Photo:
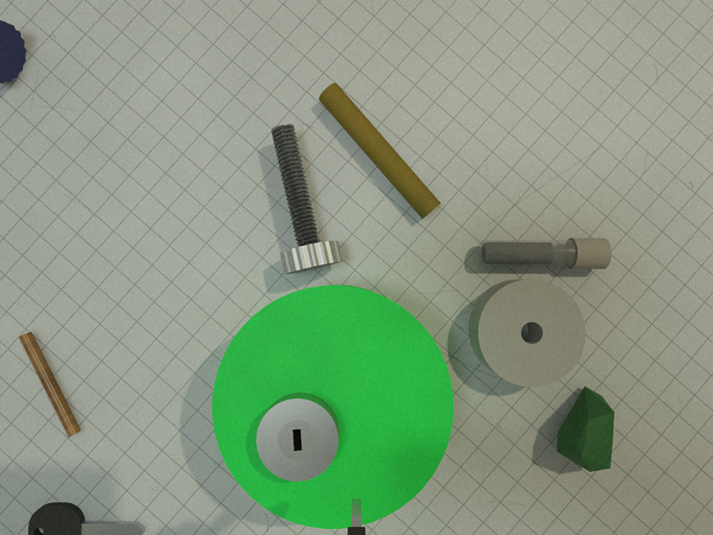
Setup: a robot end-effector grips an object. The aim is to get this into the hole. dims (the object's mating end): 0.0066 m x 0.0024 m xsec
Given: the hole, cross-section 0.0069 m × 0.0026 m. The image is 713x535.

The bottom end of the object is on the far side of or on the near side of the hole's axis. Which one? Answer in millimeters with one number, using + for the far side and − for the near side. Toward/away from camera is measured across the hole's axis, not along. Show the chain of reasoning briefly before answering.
Tip at [356, 502], hole at [297, 439]
Gap along the axis ≈ 30.6 mm
Pushed straight in, it lands at [355, 459]
Its miss has a component of 9.5 px to the far side
Scale that way ≈ 3.16 px/mm
Offset = 9.5 / 3.16 = 3.0 mm
Final answer: 3.0
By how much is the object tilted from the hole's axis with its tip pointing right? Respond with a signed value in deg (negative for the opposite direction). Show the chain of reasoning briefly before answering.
Tip at [356, 502]
10 mm back along its center line: [356, 523]
If it were straight, that would be at [356, 521]
The difference has a component of 0.0 px left
At about 4.23 px/mm, that's 0.0 / 4.23 = 0.0 mm
Its back end leans asin(0.0 / 10) = 0° that way
Final answer: 0
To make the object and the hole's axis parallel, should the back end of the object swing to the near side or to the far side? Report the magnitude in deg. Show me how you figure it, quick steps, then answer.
If it were straight, the object would be seen about 24° from end-on
It's seen about 26° from end-on
Its back end leans 26 - 24 = 2° to the far side, so its tip points to the near side
Final answer: 2° to the near side
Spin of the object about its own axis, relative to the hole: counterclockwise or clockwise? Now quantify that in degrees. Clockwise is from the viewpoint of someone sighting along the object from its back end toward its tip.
4° clockwise
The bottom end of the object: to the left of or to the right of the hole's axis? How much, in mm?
19.5 mm right
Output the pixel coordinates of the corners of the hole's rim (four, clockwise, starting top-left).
[292, 429], [300, 428], [302, 450], [293, 451]
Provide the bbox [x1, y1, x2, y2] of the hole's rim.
[292, 428, 302, 451]
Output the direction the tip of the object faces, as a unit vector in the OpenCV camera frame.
[0.00, 0.00, 1.00]
